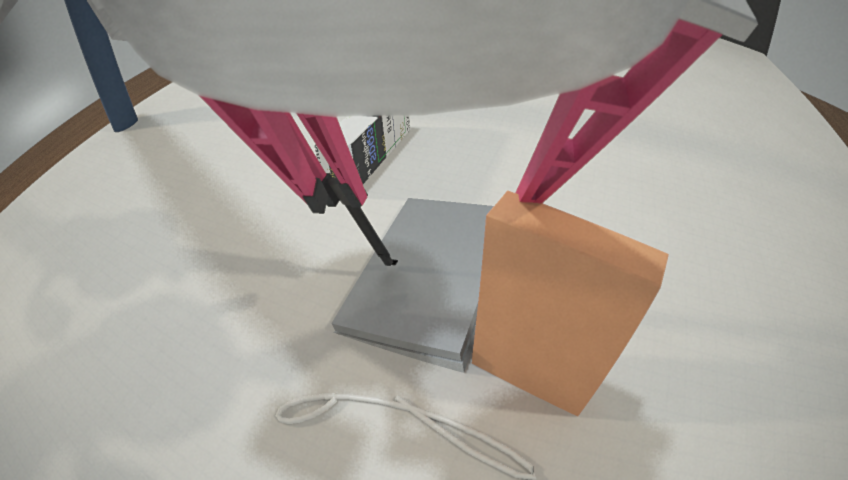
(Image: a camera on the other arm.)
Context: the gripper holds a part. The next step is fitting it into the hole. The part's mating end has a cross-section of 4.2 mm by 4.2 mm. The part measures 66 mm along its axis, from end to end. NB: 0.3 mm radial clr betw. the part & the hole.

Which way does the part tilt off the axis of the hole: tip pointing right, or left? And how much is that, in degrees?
11 degrees right

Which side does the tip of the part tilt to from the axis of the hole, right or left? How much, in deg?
11 degrees right

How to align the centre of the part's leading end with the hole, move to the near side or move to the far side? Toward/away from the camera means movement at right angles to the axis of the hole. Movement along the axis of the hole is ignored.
far side

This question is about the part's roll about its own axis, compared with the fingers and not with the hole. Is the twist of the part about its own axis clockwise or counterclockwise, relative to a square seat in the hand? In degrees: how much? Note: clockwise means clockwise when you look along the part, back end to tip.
Can't tell exactly from this view: probably between 3 degrees clockwise and 45 degrees counterclockwise. I'd look again from closer, or from another side.

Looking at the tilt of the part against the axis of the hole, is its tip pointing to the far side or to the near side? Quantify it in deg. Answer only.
4 degrees to the far side

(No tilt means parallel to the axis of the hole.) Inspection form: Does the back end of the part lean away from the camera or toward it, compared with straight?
The back end leans 4° toward the camera.

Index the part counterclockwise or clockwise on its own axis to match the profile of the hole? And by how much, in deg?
Unclear from this view: somewhere between 12 degrees clockwise and 37 degrees counterclockwise. A closer look or another angle would help.

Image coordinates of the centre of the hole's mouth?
(393, 262)

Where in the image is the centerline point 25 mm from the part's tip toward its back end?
(371, 235)

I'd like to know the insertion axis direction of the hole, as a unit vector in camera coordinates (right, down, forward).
[0.16, 0.74, 0.65]

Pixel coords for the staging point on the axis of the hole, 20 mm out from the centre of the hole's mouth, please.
(386, 236)

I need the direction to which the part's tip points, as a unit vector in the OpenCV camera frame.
[0.32, 0.63, 0.70]

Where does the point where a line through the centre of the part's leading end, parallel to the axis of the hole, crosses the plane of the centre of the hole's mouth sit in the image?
(390, 268)

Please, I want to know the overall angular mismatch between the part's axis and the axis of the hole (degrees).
12

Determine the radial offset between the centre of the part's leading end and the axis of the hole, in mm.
4.8
